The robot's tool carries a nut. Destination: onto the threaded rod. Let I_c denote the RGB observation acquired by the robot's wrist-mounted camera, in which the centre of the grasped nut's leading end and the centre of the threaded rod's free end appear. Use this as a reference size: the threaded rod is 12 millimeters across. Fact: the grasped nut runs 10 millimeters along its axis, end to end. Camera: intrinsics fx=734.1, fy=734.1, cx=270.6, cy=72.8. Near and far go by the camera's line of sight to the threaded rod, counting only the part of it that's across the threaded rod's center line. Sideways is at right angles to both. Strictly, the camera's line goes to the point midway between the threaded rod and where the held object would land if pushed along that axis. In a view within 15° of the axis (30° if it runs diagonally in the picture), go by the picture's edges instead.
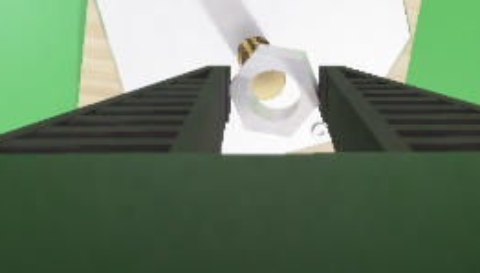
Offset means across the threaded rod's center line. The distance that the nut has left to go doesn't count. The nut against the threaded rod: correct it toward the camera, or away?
away
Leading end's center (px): (277,84)
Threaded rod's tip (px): (265,80)
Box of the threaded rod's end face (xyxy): [244, 59, 286, 100]
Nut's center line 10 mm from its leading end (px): (273,95)
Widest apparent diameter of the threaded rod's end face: 42 px
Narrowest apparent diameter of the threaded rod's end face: 40 px
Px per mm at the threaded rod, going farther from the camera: 3.5
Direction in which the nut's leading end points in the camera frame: [0.10, -0.26, 0.96]
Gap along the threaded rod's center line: 17.5 mm
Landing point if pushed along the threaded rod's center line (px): (270,67)
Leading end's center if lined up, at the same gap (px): (271,97)
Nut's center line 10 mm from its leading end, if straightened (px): (282,95)
